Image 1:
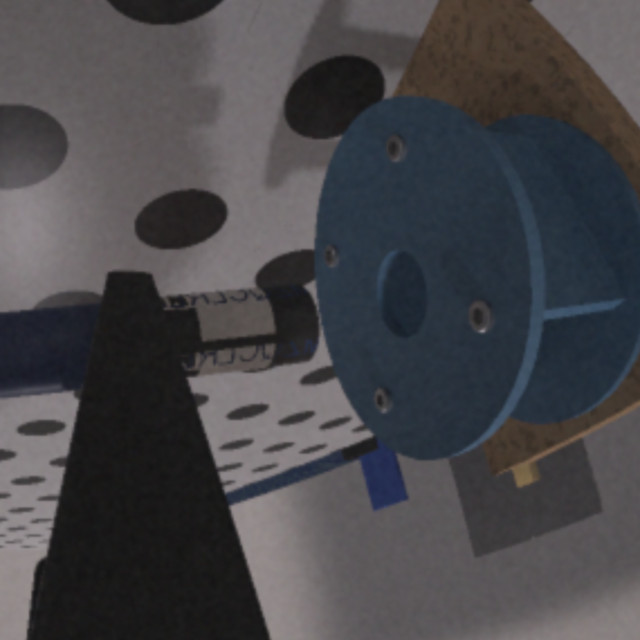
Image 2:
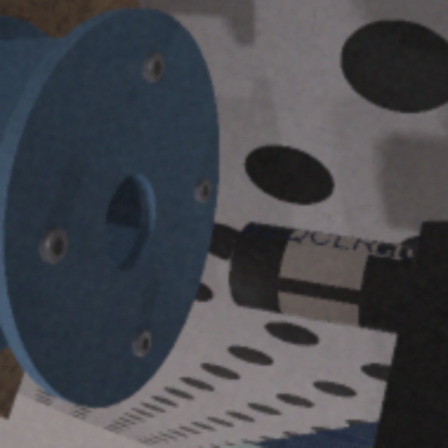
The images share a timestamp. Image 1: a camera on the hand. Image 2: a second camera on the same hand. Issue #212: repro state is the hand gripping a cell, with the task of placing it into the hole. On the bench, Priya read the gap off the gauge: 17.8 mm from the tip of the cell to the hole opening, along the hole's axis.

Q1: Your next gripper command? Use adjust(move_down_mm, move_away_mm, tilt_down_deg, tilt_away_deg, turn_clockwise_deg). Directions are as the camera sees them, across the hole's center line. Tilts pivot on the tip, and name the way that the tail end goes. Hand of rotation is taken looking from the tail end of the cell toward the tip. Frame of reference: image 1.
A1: adjust(-2.7, 1.6, 0, 0, 0)
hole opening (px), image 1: [400, 294]
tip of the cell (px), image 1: [303, 322]
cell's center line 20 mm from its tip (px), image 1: [158, 339]
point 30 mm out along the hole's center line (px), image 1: [212, 312]
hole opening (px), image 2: [131, 222]
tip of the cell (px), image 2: [243, 263]
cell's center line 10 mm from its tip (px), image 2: [320, 276]
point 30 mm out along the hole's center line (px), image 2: [343, 257]
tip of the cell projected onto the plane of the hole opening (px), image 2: [123, 242]
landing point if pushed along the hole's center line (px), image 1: [408, 311]
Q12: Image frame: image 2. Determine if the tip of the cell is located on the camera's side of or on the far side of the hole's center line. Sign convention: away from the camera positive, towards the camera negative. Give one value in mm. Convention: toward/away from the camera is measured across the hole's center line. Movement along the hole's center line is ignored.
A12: -1.3
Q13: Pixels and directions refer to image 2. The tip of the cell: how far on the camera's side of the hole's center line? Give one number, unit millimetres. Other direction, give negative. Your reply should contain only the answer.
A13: 1.3
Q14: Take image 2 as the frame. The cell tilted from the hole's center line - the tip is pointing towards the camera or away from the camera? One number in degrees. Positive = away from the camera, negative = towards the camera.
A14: 0
